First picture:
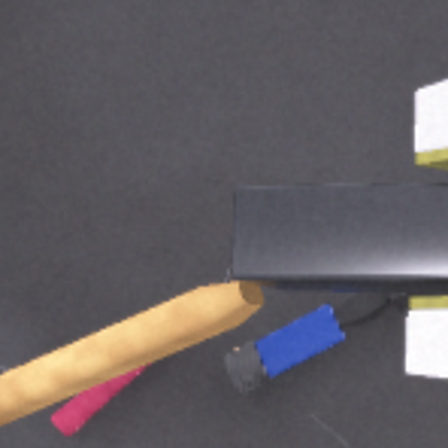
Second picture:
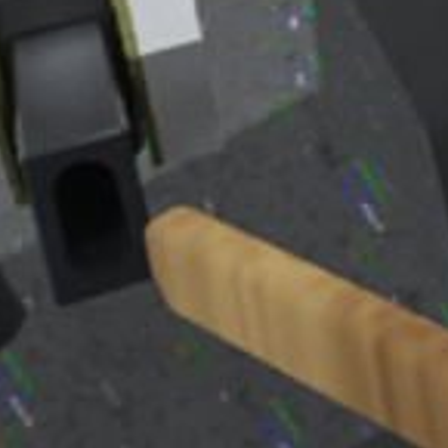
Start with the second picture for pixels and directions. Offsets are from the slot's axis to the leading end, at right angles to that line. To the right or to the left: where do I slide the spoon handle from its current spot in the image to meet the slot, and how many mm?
To the left, 5.3 mm
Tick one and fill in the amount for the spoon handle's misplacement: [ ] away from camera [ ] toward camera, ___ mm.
Away from camera, 3.7 mm
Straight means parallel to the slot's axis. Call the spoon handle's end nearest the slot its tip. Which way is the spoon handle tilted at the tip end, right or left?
Left
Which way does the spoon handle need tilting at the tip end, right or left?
Right
